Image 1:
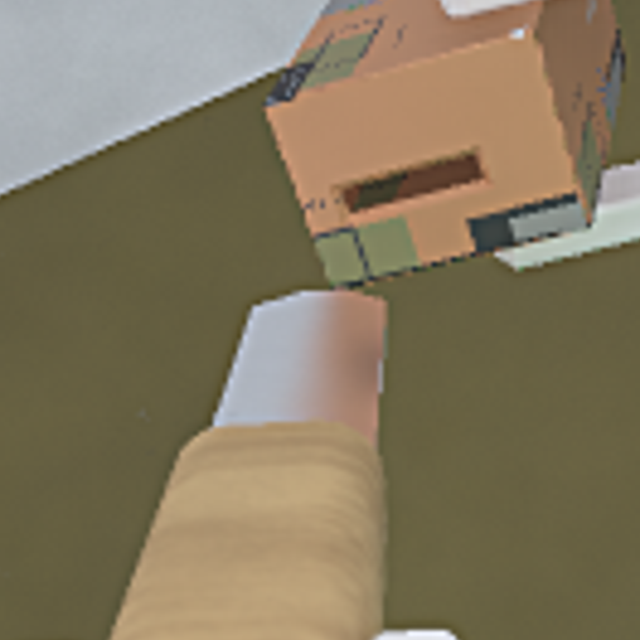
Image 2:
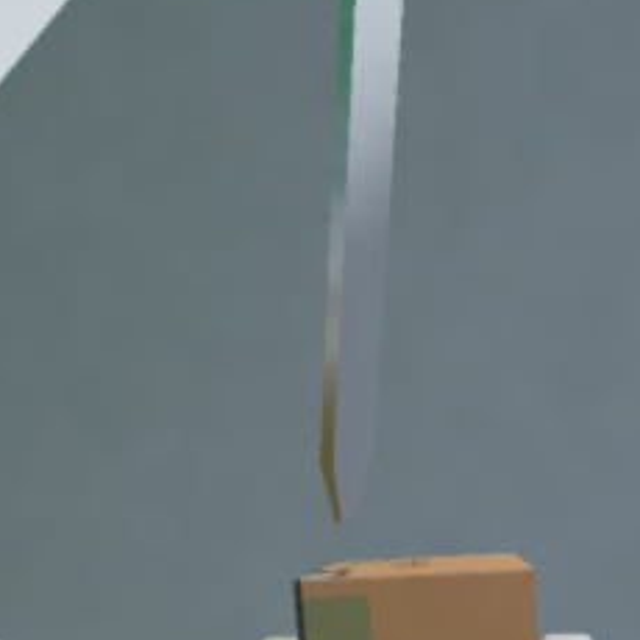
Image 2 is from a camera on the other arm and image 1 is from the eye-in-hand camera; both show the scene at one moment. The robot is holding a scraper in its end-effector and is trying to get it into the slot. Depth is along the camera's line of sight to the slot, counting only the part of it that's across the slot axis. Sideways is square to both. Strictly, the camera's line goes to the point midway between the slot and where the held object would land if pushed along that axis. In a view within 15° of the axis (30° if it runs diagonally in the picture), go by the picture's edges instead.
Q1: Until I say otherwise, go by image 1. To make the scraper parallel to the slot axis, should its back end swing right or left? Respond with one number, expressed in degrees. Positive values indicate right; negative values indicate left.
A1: -3
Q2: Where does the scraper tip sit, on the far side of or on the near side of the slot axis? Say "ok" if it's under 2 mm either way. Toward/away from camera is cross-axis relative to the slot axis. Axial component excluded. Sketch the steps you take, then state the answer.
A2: Image 1: tip at [323, 293], slot at [410, 187]
Image 2: tip at [345, 519], slot at [406, 563]
Let g be the gap along the axis, d the offset away from image 1's camera, and s the offset to the right in image 1
s ≈ -4.3 mm
In image 1 it looks 15.0 mm out along the axis: 0.41 g + 0.91 d + 0.02 s = 15.0
In image 2 it looks 5.9 mm out along the axis: 1.0 g + 0.04 d - 0.04 s = 5.9
Solving: g = 5.2 mm, d = 14.3 mm
Answer: Far side
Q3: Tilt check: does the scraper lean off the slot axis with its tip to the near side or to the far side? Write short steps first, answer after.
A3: If it were straight, the scraper would be seen about 28° from end-on
It's seen about 14° from end-on
Its back end leans 28 - 14 = 14° to the near side, so its tip points to the far side
Answer: Far side
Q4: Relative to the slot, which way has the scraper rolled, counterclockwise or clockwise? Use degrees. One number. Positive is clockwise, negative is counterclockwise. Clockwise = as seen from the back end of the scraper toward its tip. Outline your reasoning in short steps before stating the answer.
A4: Across its tip, its midline runs from [302, 295] to [343, 292]
Matched to the slot, that would run from [303, 299] to [342, 287]
So it's rolled about 14° clockwise
Answer: +14
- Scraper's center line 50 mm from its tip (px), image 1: [297, 423]
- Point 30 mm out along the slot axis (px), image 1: [363, 301]
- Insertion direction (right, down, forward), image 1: [0.14, -0.61, 0.78]
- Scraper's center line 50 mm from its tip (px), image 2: [369, 62]
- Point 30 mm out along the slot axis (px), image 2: [388, 288]
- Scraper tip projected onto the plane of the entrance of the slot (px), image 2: [348, 561]
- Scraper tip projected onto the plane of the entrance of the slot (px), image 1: [332, 274]
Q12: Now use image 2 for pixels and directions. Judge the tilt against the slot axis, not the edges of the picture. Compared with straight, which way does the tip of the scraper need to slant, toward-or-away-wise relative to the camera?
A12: Toward the camera
